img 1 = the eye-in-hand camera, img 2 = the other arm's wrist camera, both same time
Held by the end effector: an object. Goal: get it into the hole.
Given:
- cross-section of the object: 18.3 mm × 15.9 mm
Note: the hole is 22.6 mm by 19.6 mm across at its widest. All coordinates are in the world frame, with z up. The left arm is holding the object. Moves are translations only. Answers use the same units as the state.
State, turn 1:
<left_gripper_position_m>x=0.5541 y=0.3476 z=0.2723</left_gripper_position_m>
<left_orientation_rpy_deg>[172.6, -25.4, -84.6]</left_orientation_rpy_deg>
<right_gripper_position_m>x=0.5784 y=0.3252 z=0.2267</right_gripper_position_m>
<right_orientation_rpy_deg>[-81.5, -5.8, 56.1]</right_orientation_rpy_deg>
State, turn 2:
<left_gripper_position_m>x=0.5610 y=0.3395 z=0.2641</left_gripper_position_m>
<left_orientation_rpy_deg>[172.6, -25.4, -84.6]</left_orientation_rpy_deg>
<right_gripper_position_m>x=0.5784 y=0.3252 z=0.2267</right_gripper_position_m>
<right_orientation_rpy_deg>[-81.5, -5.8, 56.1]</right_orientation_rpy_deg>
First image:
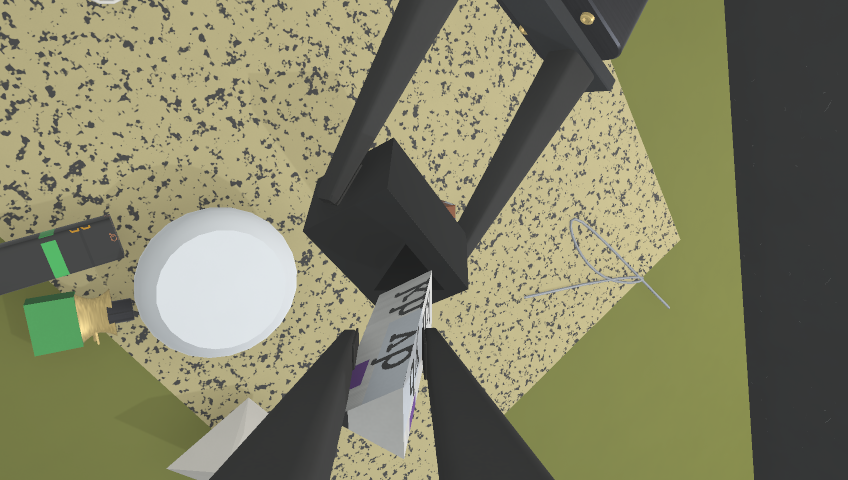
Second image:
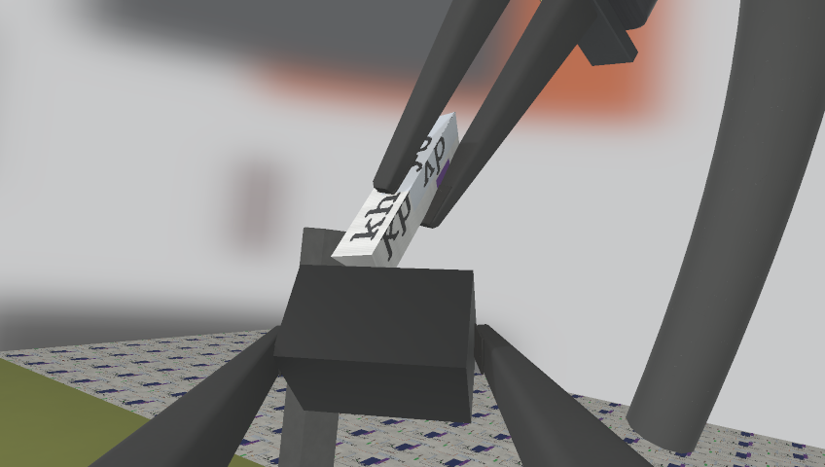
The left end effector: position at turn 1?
x=0.5541 y=0.3476 z=0.2723
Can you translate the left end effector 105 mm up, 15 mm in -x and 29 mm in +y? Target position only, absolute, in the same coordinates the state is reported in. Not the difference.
x=0.5460 y=0.3685 z=0.3691
